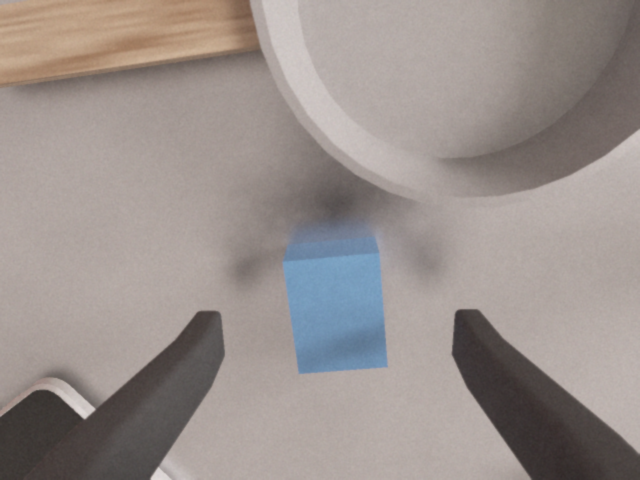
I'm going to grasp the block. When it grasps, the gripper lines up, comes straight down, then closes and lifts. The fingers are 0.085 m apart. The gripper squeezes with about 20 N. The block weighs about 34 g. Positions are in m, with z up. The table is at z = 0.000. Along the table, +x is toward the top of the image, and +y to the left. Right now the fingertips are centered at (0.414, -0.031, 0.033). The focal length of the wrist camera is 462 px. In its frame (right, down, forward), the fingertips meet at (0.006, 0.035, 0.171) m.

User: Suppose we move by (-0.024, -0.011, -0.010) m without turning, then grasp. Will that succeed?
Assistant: No.
